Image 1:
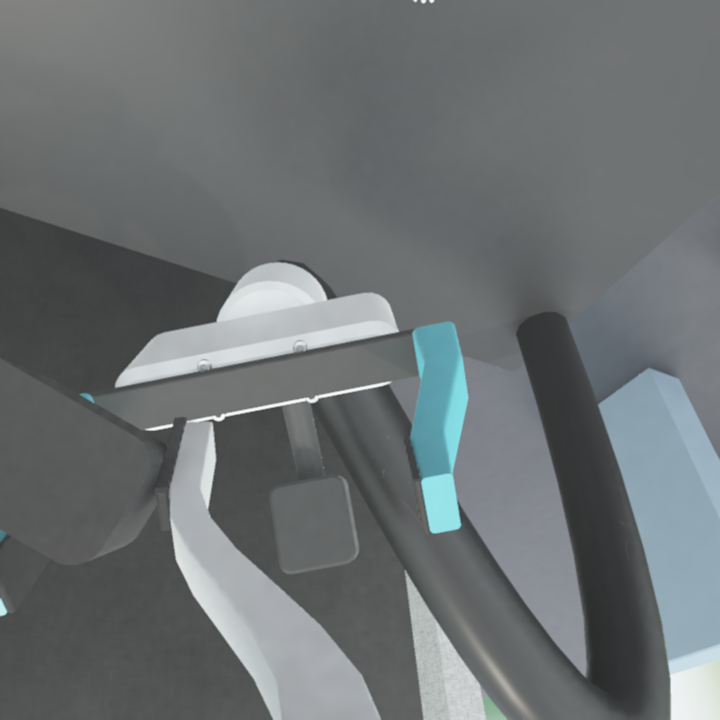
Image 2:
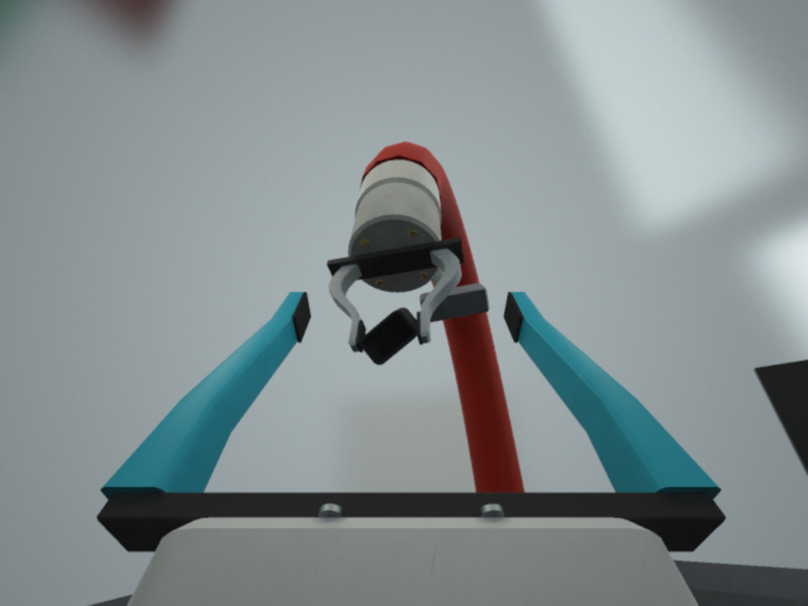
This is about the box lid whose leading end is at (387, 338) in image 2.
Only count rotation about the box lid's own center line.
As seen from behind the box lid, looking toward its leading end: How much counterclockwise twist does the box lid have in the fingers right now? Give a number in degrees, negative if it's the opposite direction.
-31
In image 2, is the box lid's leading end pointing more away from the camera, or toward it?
Toward
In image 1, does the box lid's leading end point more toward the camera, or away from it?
Away
